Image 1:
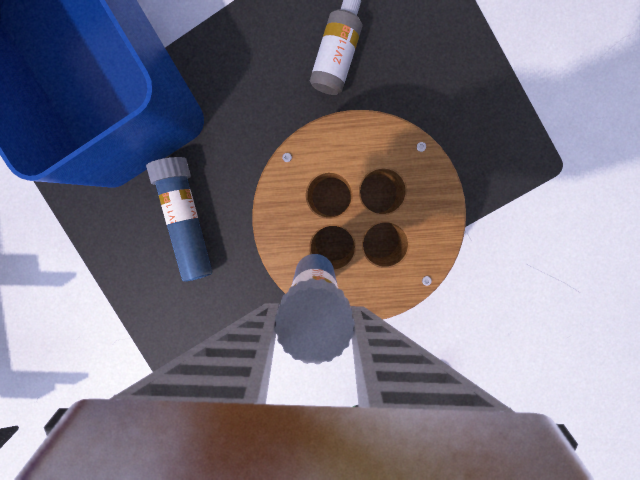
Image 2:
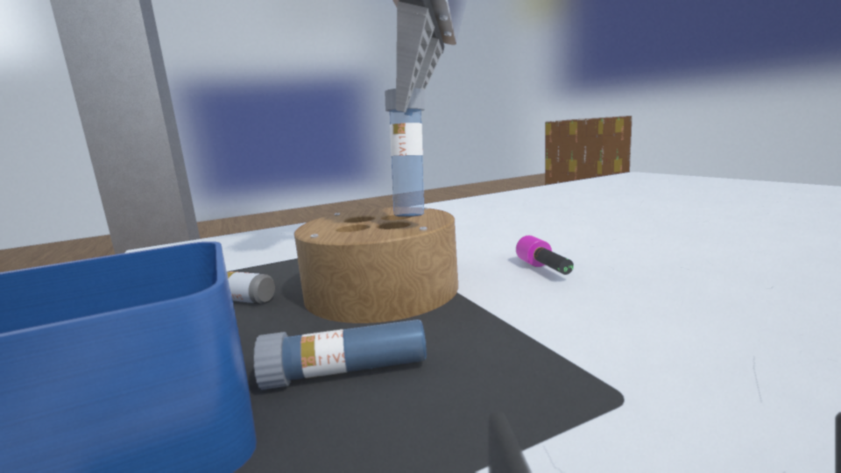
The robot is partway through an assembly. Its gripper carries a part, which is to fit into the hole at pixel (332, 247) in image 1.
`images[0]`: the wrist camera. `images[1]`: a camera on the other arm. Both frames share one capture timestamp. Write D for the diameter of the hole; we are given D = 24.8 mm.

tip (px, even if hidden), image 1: [314, 272]
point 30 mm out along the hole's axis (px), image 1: [330, 254]
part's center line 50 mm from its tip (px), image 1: [314, 298]
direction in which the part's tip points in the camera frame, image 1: [-0.01, -0.14, 0.99]
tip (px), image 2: [409, 215]
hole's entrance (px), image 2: [393, 224]
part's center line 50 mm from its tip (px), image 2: [406, 140]
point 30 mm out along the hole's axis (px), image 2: [390, 182]
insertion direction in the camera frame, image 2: [0.07, 0.97, 0.24]
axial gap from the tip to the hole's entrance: 8 mm
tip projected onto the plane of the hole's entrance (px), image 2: [409, 227]
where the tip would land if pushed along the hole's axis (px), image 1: [315, 269]
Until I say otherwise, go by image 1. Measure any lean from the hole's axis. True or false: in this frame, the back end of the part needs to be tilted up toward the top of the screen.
True
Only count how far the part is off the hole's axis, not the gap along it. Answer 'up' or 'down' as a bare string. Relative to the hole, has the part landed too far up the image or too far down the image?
down
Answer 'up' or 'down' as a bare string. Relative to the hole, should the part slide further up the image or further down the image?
up
